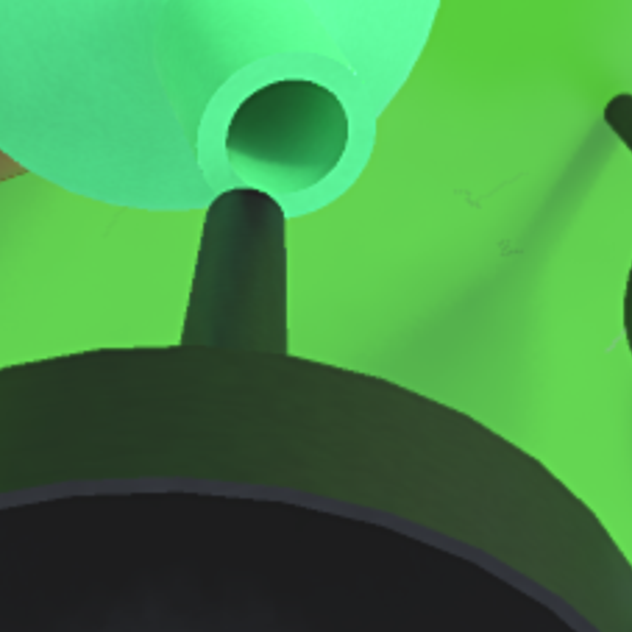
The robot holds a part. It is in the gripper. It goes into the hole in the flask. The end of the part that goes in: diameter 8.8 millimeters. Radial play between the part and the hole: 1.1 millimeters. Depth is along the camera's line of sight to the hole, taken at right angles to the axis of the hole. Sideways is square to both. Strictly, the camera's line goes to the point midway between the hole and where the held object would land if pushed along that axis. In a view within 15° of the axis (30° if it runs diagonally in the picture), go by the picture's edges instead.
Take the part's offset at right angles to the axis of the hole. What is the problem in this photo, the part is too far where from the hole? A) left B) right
A
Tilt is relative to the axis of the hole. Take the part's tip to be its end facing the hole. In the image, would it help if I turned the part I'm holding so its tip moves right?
No
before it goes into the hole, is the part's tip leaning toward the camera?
no
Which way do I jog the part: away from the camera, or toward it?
toward
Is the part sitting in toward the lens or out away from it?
out
